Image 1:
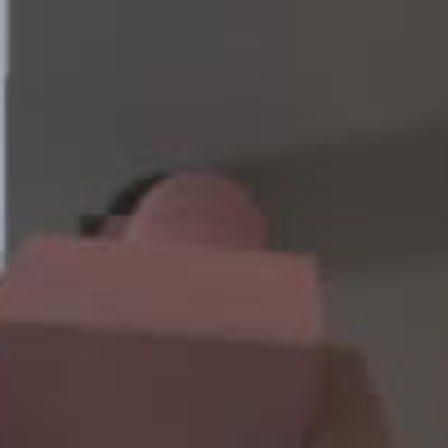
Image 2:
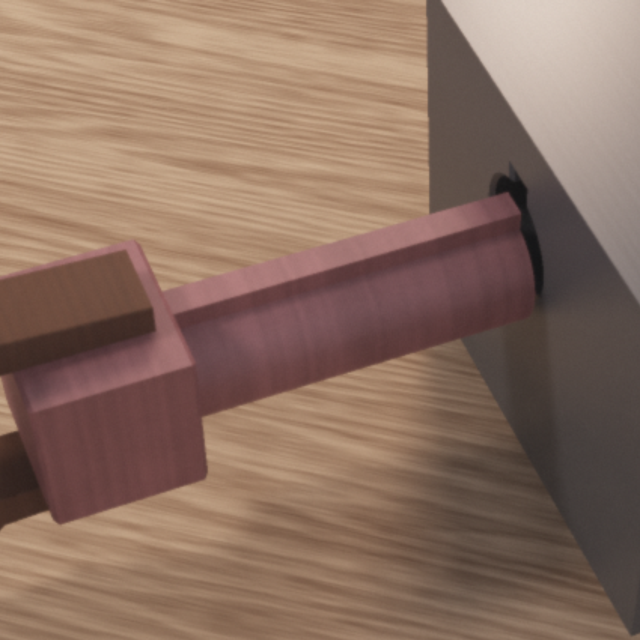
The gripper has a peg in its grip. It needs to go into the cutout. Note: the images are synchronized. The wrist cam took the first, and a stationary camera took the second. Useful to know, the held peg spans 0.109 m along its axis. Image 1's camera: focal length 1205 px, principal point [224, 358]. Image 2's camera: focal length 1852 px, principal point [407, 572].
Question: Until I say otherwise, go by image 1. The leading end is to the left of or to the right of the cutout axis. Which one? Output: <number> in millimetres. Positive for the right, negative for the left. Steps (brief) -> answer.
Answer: Leading end at [198, 238], cutout at [172, 241]
Gap along the axis ≈ 2.1 mm
Pushed straight in, it lands at [198, 235]
Its miss has a component of 25.7 px to the right
Scale that way ≈ 5.18 px/mm
Offset = 25.7 / 5.18 = 5.0 mm
So: +5.0

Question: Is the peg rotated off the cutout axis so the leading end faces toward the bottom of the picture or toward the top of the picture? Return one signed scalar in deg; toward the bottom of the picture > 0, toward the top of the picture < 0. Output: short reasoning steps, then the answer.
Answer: Leading end at [198, 238]
50 mm back along its center line: [179, 317]
If it were straight, that would be at [193, 319]
The difference has a component of 2.4 px toward the top of the picture
At about 6.24 px/mm, that's 2.4 / 6.24 = 0.4 mm
Its tail end leans asin(0.4 / 50) = 0° that way
So: 0

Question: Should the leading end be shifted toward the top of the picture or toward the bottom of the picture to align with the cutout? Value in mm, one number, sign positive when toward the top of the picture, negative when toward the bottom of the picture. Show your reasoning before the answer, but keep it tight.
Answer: Leading end at [198, 238], cutout at [172, 241]
Gap along the axis ≈ 2.1 mm
Pushed straight in, it lands at [198, 235]
Its miss has a component of 5.9 px toward the top of the picture
Scale that way ≈ 5.04 px/mm
Offset = 5.9 / 5.04 = 1.2 mm
So: -1.2

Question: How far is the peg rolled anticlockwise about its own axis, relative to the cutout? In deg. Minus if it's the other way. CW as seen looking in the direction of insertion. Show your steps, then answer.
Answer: Across its leading end, its midline runs from [120, 232] to [276, 244]
Matched to the cutout, that would run from [120, 232] to [276, 244]
So it's rolled about 0°
So: 0

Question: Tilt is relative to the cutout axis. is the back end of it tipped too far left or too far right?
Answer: left

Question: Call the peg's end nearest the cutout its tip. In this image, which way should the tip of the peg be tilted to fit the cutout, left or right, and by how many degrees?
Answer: Left, 3 degrees

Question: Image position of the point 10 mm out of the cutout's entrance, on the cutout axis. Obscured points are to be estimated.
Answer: [170, 255]

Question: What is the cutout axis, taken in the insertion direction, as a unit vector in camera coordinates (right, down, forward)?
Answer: [-0.01, -0.34, 0.94]

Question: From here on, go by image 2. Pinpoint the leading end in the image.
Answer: [509, 260]

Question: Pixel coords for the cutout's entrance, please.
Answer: [515, 237]

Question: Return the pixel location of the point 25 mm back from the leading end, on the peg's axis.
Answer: [401, 292]

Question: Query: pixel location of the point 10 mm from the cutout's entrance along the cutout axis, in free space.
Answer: [472, 250]

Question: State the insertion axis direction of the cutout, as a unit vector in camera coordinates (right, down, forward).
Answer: [0.92, -0.33, 0.20]

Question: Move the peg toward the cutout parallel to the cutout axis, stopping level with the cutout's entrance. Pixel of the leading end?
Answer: [518, 257]
